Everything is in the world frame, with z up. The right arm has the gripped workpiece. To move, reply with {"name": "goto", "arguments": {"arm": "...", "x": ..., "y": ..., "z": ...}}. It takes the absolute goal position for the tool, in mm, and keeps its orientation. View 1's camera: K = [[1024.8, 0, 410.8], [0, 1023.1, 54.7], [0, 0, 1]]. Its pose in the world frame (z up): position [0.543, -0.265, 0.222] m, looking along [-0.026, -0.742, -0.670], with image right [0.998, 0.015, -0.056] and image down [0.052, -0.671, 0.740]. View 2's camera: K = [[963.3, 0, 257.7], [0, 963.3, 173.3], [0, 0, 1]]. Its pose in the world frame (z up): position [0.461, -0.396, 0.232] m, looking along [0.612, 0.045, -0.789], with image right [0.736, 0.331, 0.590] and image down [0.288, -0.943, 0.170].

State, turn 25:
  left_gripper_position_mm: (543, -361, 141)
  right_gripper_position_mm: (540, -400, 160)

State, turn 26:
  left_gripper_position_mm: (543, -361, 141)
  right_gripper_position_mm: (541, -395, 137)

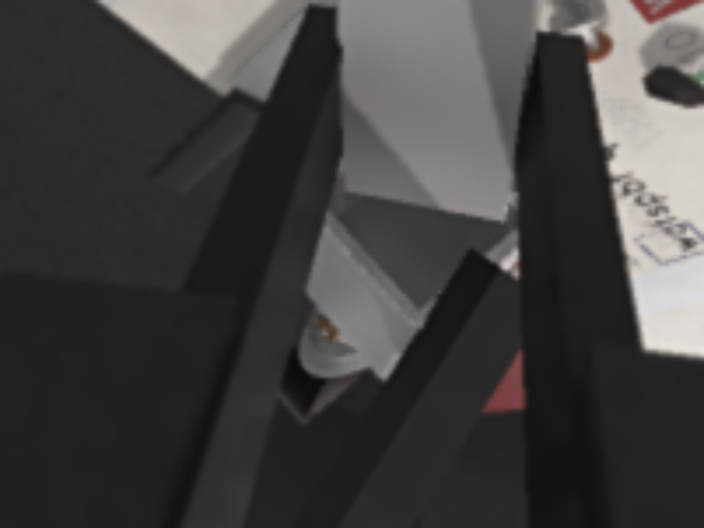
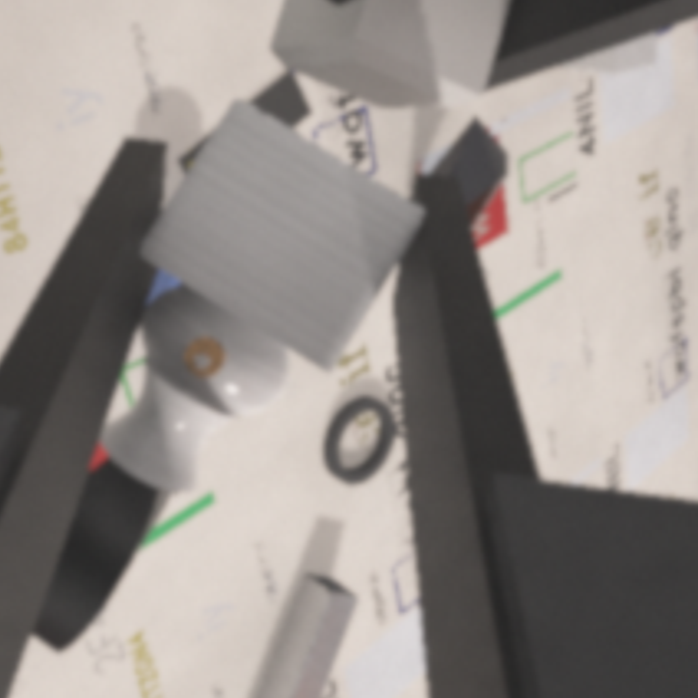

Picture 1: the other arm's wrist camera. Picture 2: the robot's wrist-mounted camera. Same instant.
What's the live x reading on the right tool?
541
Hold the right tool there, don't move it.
{"name": "goto", "arguments": {"arm": "right", "x": 541, "y": -395, "z": 137}}
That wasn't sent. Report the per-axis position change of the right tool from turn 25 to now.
(1, 5, -23)
